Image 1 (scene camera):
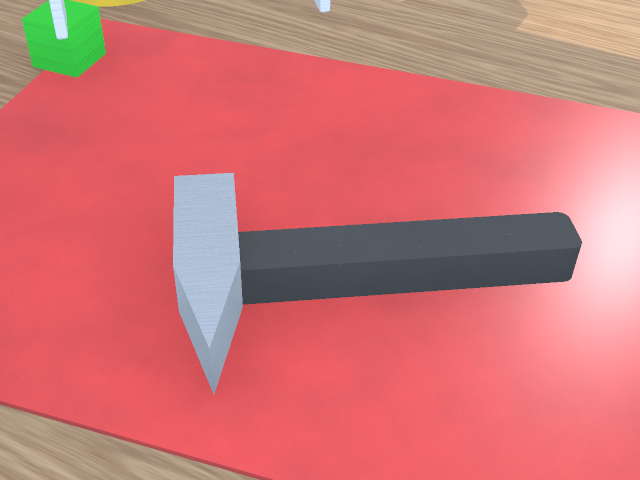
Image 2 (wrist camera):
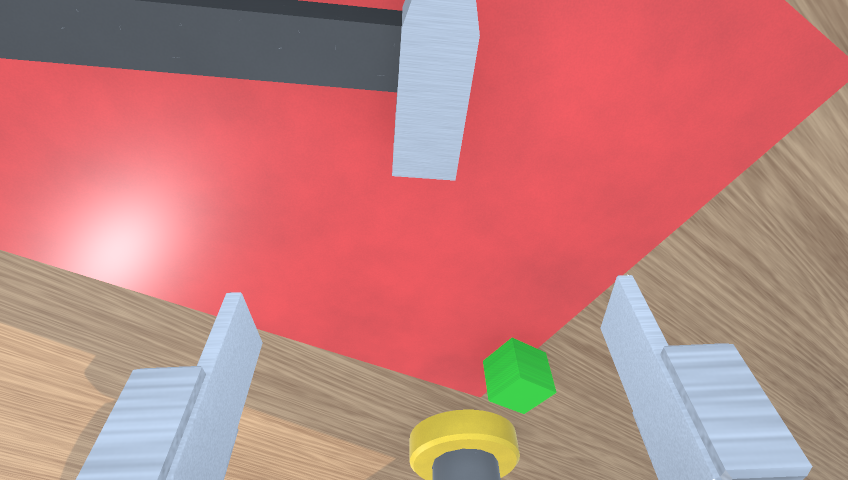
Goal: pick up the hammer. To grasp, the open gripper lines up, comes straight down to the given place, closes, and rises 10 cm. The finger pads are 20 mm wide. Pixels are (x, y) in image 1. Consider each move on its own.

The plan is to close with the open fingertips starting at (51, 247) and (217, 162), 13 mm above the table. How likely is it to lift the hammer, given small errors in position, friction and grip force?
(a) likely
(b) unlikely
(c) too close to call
b

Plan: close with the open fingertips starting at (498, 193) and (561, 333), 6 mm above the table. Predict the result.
It swings in the fingers, since they grip too far from its center of mass.

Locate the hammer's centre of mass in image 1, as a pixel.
(225, 258)

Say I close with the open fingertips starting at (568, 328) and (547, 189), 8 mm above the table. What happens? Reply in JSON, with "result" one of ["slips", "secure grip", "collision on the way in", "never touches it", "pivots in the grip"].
{"result": "pivots in the grip"}

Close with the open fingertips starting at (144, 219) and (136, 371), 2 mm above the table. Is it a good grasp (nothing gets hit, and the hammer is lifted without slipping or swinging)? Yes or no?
No

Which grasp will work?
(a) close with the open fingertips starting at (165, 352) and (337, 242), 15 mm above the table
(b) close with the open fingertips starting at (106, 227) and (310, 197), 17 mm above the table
(b)

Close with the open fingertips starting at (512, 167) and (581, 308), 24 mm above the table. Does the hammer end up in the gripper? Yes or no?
No

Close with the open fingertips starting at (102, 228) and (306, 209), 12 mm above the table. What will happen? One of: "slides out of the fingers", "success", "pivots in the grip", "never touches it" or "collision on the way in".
success
